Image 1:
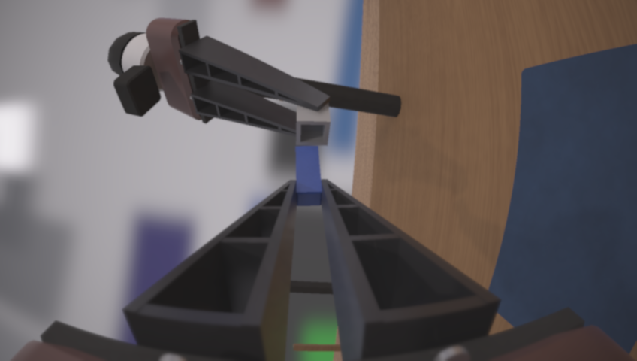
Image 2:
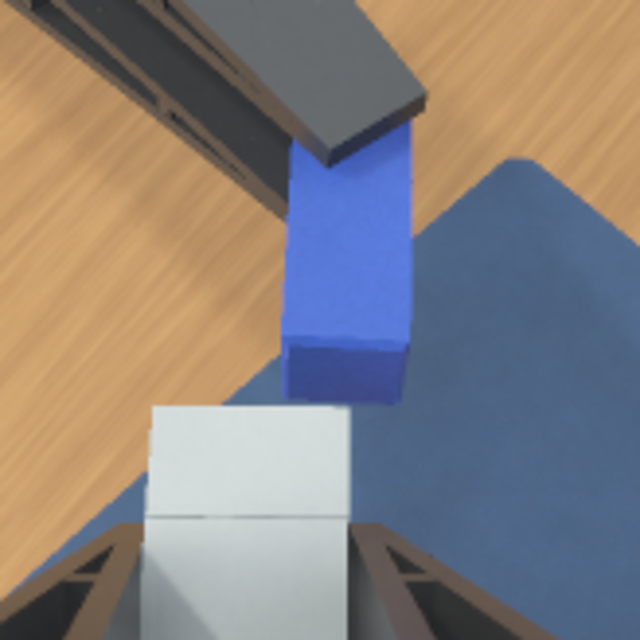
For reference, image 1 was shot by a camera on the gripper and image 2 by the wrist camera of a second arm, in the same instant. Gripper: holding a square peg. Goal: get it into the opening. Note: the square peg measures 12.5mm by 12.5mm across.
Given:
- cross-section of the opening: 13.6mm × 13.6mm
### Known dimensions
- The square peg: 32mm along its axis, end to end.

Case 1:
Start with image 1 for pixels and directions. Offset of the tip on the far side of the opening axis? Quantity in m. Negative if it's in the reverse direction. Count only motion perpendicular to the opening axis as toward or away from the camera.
0.0084
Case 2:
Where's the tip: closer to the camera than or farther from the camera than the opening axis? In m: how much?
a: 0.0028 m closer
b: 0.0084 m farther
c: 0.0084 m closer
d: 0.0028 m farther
b
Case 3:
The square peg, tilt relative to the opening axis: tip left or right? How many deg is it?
left, 1 degree
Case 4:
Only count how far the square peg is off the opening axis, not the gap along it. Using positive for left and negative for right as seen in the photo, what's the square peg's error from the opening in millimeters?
+3.6 mm
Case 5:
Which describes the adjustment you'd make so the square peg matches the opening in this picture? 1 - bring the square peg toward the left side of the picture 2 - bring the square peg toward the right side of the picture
2
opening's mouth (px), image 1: x=312, y=133
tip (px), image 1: x=306, y=152
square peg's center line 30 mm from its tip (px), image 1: x=309, y=196
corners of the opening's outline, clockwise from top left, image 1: x=301, y=124, x=325, y=125, x=323, y=142, x=300, y=142
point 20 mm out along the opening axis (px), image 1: x=313, y=159
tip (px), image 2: x=342, y=376
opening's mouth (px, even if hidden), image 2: x=255, y=448
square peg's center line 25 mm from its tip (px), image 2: x=349, y=176
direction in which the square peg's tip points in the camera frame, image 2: [-0.06, 0.92, -0.38]
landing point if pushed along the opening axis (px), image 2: x=342, y=436
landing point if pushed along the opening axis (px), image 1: x=306, y=144
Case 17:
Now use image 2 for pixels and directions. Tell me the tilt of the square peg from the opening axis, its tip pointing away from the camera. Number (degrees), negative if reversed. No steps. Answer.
-1
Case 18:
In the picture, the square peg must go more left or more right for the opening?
More left
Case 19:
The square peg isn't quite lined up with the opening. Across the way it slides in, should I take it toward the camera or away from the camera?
away
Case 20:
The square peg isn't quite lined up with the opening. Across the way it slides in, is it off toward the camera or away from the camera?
toward
